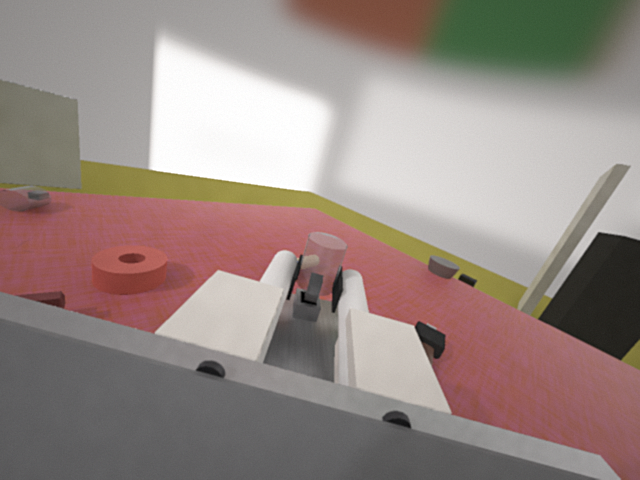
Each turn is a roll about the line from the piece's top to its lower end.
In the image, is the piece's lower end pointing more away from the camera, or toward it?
Away

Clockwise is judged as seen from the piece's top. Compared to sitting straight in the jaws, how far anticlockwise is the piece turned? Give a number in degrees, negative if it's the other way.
0
